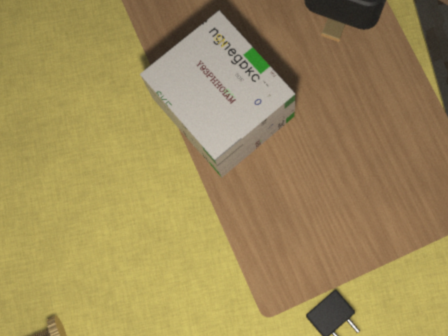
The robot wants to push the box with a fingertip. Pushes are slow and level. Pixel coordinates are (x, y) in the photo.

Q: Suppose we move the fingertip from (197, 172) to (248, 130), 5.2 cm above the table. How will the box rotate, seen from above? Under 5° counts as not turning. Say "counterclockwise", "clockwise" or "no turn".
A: counterclockwise
